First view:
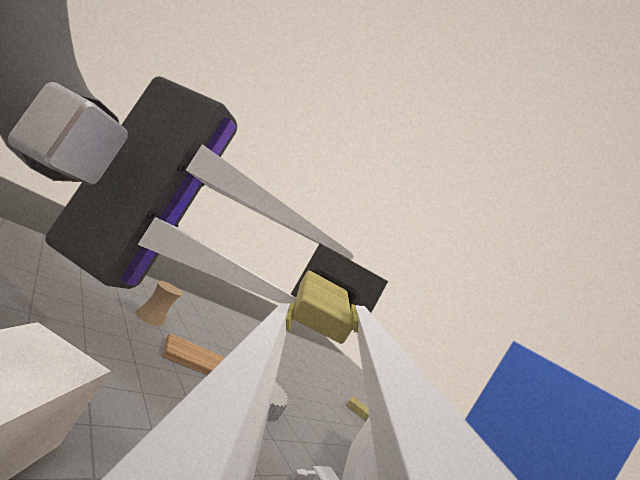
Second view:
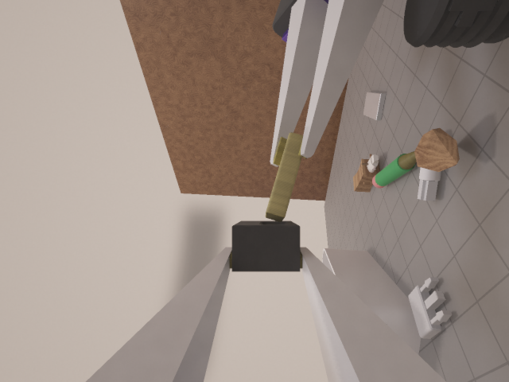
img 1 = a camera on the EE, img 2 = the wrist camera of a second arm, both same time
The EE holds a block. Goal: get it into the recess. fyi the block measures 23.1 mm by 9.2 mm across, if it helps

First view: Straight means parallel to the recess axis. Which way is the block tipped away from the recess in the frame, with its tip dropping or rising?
rising

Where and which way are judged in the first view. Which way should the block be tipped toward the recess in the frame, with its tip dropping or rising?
dropping

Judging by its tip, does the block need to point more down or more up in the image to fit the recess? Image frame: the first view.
down

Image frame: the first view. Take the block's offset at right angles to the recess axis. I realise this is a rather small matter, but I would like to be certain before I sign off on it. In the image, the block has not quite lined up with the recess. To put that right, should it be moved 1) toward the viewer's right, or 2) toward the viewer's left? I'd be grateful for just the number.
1

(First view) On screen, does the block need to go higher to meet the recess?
No

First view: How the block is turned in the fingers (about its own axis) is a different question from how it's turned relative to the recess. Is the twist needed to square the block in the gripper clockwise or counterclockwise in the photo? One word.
counterclockwise
